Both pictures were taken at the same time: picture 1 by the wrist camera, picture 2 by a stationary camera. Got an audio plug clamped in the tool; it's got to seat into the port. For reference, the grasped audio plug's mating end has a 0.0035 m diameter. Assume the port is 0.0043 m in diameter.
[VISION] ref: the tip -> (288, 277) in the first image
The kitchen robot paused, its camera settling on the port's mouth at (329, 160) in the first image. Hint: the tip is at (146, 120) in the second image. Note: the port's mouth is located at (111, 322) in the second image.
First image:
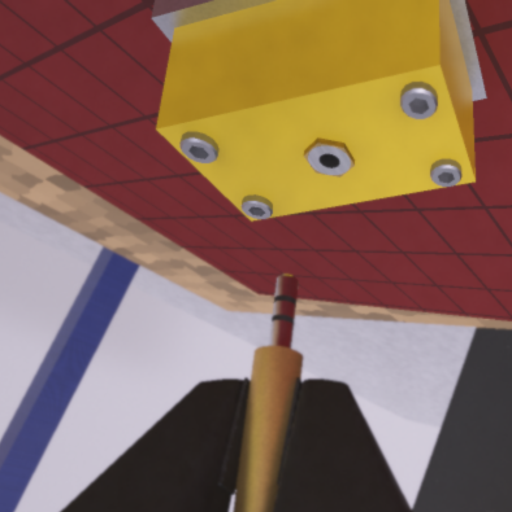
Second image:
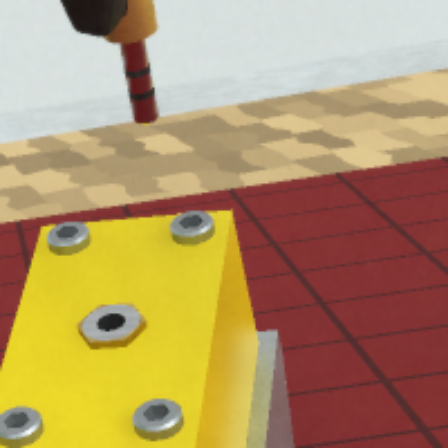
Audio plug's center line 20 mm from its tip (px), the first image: (275, 390)
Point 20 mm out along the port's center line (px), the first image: (324, 244)
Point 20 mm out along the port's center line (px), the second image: (83, 210)
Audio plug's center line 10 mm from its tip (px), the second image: (134, 56)
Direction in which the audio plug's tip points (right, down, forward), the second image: [0.21, 0.85, 0.48]
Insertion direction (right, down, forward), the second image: [0.24, 0.84, 0.48]
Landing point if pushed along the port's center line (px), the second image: (190, 317)
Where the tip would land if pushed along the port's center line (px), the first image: (301, 117)
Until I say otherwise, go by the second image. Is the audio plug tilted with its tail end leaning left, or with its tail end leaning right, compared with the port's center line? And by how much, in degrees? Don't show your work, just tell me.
Right, 2°
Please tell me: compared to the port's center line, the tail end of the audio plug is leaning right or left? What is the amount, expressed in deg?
Right, 2°
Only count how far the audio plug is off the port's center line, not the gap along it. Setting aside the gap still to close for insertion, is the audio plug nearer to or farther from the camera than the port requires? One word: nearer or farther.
nearer
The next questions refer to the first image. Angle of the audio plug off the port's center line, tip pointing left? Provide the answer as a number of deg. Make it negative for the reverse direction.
-2
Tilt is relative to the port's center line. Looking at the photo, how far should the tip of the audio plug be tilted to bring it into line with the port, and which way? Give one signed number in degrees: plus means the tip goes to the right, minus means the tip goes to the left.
-2°
